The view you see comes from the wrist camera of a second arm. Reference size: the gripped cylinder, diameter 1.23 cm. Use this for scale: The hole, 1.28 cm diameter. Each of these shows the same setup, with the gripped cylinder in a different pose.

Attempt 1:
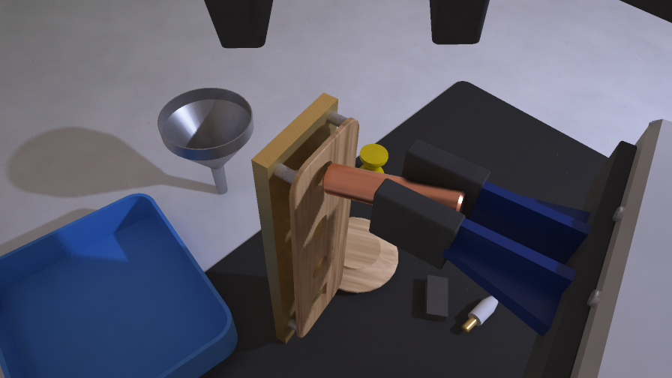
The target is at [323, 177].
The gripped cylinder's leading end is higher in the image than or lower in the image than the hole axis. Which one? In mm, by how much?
higher, 0.6 mm
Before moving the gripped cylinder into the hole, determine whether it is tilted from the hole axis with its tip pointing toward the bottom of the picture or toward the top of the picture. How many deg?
down, 13 degrees
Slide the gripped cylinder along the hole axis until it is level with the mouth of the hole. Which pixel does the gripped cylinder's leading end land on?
[321, 173]
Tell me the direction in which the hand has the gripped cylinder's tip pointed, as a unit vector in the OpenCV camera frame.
[-0.88, -0.20, 0.42]
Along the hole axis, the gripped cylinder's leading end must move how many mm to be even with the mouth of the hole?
3.8 mm

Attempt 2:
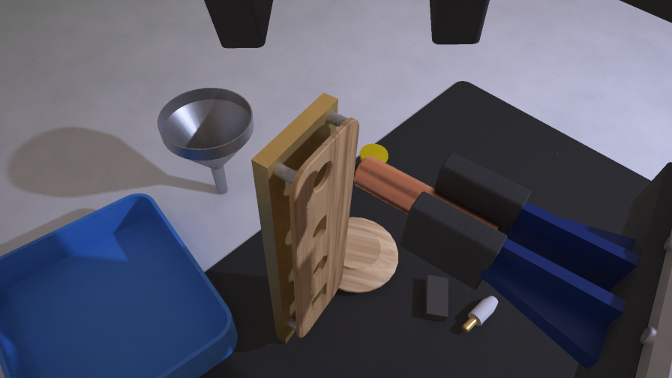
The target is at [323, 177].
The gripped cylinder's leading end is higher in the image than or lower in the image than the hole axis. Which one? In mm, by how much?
higher, 9.2 mm
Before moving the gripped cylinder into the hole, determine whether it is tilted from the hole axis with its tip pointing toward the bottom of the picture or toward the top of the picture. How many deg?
up, 2 degrees
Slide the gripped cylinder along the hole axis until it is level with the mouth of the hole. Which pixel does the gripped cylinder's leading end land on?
[325, 151]
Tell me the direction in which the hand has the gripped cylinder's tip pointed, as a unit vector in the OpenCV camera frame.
[-0.82, -0.47, 0.33]
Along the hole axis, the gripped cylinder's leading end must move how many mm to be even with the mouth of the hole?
15.9 mm

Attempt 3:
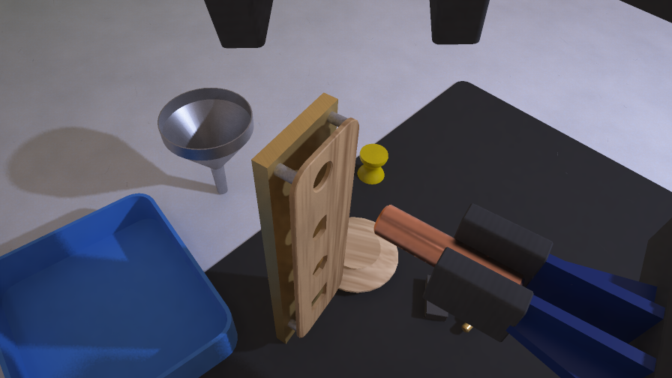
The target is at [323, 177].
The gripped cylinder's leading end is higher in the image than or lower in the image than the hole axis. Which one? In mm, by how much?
lower, 3.7 mm
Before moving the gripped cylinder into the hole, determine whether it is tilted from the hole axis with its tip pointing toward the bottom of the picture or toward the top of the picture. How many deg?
up, 1 degree
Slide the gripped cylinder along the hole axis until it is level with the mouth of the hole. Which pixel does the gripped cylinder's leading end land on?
[314, 182]
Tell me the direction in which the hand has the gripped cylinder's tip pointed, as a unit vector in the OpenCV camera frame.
[-0.83, -0.45, 0.33]
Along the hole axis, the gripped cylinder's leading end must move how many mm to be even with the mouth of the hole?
29.7 mm

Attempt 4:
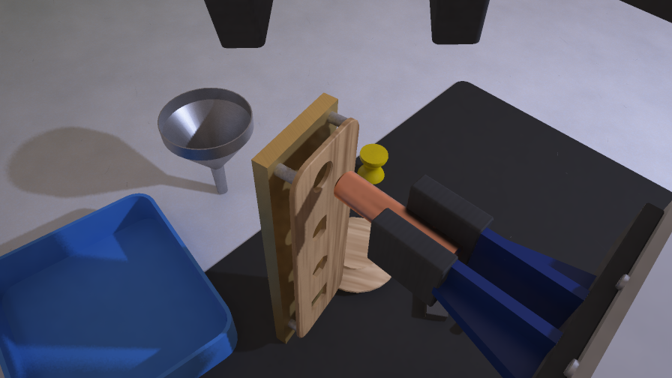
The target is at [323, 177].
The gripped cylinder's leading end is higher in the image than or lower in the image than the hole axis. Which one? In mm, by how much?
higher, 1.4 mm
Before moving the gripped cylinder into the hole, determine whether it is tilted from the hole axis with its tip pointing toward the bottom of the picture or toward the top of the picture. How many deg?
up, 7 degrees
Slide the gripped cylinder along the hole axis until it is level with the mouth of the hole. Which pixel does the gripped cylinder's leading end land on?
[324, 173]
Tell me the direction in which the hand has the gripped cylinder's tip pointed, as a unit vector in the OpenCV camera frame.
[-0.73, -0.52, 0.44]
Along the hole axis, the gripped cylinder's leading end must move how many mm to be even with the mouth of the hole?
8.8 mm

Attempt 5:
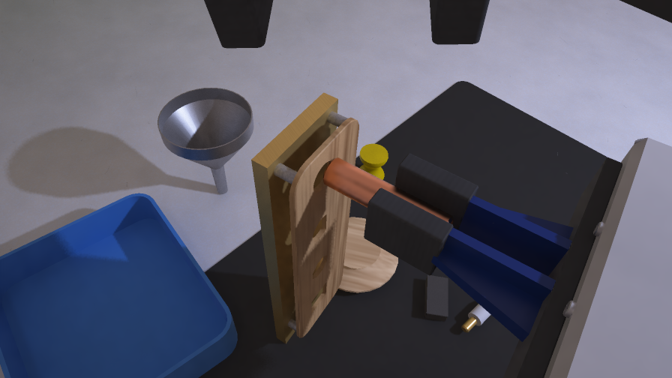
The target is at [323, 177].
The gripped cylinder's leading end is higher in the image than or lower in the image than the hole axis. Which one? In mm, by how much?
higher, 3.6 mm
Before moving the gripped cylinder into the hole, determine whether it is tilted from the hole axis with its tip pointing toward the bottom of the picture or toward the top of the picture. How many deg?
up, 1 degree
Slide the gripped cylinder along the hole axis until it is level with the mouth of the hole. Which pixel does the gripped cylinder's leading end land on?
[329, 170]
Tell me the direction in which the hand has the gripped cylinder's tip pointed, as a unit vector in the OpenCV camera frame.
[-0.83, -0.44, 0.35]
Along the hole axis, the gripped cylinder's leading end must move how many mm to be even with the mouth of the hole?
0.3 mm

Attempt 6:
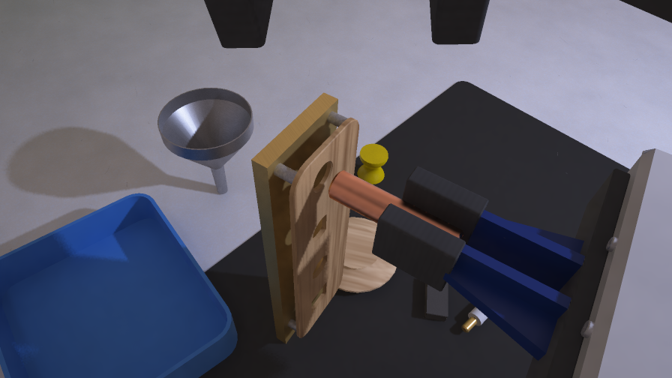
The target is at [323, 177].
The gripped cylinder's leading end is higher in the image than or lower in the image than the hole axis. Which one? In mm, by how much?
0.0 mm
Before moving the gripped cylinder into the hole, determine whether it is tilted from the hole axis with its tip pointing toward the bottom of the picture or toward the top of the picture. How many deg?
0 degrees
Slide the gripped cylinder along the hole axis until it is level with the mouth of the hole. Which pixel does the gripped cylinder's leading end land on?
[323, 177]
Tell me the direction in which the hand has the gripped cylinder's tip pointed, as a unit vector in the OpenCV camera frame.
[-0.84, -0.44, 0.31]
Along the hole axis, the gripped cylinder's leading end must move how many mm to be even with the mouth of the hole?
5.8 mm

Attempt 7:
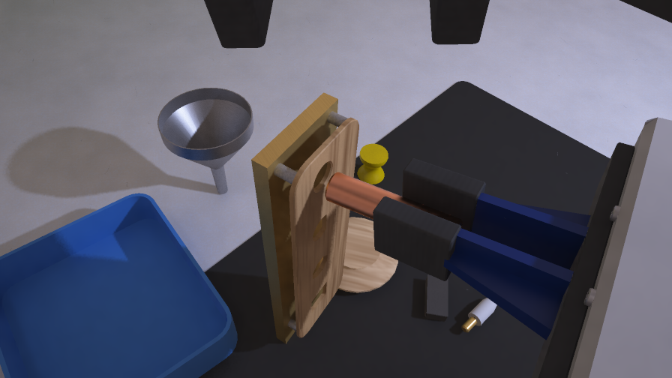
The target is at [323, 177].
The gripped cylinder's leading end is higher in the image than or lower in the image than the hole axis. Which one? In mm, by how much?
lower, 1.6 mm
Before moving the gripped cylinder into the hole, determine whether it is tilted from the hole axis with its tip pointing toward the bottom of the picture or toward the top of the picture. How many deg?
down, 6 degrees
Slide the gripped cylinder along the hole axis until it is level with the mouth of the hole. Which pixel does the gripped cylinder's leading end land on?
[321, 180]
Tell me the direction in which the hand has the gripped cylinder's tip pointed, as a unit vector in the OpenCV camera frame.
[-0.89, -0.35, 0.29]
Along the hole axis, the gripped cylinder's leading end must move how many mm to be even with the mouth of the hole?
4.5 mm

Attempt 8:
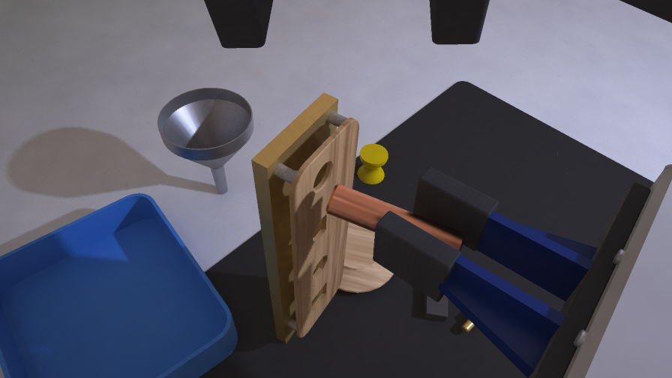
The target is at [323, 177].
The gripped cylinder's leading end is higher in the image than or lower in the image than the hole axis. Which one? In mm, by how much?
lower, 5.9 mm
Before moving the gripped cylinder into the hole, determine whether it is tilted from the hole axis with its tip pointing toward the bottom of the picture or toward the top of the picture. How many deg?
down, 6 degrees
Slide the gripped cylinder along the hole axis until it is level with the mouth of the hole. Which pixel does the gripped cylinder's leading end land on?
[312, 188]
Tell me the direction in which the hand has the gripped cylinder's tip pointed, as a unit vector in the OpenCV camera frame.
[-0.93, -0.36, 0.05]
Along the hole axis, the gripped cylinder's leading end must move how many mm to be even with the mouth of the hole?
8.3 mm
